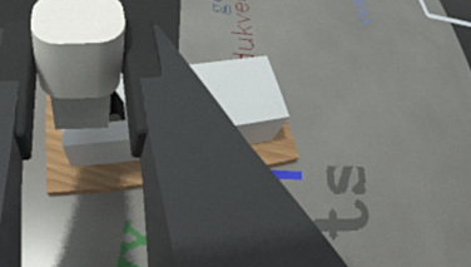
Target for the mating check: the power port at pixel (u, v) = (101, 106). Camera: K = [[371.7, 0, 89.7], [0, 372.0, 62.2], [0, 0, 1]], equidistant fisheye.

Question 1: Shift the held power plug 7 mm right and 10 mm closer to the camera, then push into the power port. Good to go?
No. That move goes the wrong way. Tilt the held power plug's top 7° left and 5° closer to the camera, pivoting on its lower end. Shift the held power plug 7 mm right and 10 mm farther from the camera. Then guide it straight in.
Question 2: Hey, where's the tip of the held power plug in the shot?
(81, 111)
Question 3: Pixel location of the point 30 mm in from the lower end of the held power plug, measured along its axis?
(78, 37)
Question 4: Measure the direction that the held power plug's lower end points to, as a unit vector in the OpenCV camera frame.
[0.00, 0.67, 0.74]
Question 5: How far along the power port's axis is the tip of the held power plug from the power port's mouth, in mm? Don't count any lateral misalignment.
16 mm
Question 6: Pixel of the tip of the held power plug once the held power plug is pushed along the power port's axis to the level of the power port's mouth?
(87, 135)
